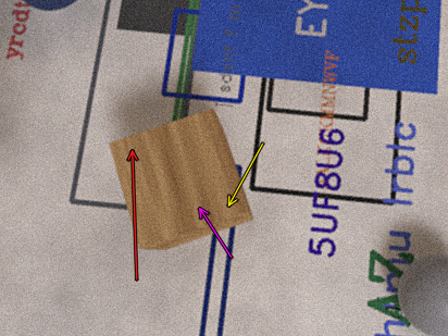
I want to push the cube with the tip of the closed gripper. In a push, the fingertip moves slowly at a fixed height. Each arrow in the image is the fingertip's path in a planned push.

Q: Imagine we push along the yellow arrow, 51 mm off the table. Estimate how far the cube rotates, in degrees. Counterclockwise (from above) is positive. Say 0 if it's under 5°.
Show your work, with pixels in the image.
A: The push goes from [262, 143] to [228, 205].
In the image, it goes mostly down.
The center of mass is at [187, 184]. Projected to the push's height, it's at [181, 179].
The push's line passes right of the center of mass.
Pushing down, right of the center of mass, turns it clockwise.
Answer: -22
